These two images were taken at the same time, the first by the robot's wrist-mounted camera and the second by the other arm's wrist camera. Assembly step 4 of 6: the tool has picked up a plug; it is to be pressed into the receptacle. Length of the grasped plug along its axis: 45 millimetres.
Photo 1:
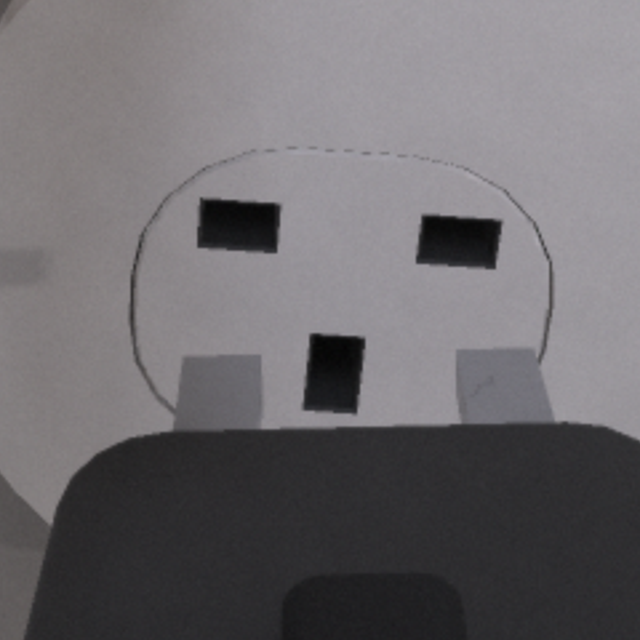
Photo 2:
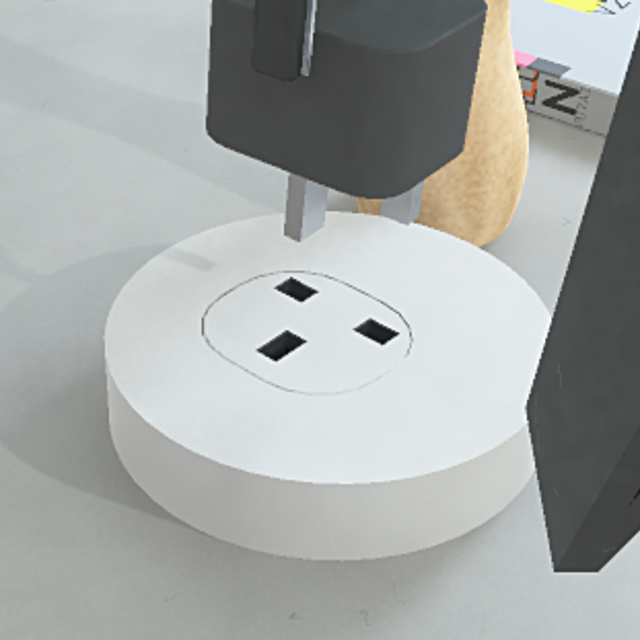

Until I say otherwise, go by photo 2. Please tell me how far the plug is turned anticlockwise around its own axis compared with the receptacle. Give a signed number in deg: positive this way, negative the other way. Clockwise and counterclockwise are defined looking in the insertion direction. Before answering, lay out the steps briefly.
Across its tip, its midline runs from (267, 195) to (386, 242)
Matched to the receptacle, that would run from (272, 192) to (381, 245)
So it's rolled about 6° anticlockwise
=> +6
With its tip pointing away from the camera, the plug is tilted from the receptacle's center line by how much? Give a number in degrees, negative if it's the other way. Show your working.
Tip at (325, 218)
30 mm back along its center line: (340, 74)
If it were straight, that would be at (333, 78)
The difference has a component of 3.7 px further from the camera
At about 2.57 px/mm, that's 3.7 / 2.57 = 1.4 mm
Its rear end leans asin(1.4 / 30) = 3° that way, so its tip points nearer to the camera
=> -3
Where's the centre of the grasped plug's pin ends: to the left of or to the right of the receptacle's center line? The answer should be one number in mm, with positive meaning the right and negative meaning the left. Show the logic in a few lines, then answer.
Tip at (325, 218), receptacle at (305, 329)
Gap along the axis ≈ 25.9 mm
Pushed straight in, it lands at (319, 324)
Its miss has a component of 13.2 px to the right
Scale that way ≈ 4.83 px/mm
Offset = 13.2 / 4.83 = 2.7 mm
=> +2.7
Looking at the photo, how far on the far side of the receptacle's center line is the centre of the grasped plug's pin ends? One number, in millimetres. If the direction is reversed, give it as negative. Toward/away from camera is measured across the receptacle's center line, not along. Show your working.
Photo 2: tip at (325, 218), receptacle at (305, 329)
Photo 1: tip at (360, 468), receptacle at (340, 313)
Let g be the gap along the axis, d the offset away from photo 2's camera, and s the offset to the right in photo 2
s ≈ 2.7 mm
In photo 2 it looks 22.1 mm out along the axis: 0.8 g + 0.59 d = 22.1
In photo 1 it looks 12.5 mm out along the axis: 0.58 g - 0.69 d - 0.43 s = 12.5
Solving: g = 26.1 mm, d = 2.1 mm
=> +2.1
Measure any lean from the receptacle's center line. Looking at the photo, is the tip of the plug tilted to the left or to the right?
To the left.
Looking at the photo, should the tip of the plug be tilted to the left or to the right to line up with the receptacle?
To the right.
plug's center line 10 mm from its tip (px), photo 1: (365, 553)
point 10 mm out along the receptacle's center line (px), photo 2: (307, 290)
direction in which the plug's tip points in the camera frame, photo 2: [-0.02, 0.76, 0.65]
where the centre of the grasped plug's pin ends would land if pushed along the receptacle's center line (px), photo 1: (351, 286)
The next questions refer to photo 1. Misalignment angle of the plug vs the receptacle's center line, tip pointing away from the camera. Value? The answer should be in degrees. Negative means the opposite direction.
+4
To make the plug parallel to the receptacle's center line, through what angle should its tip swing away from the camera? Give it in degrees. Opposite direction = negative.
-4
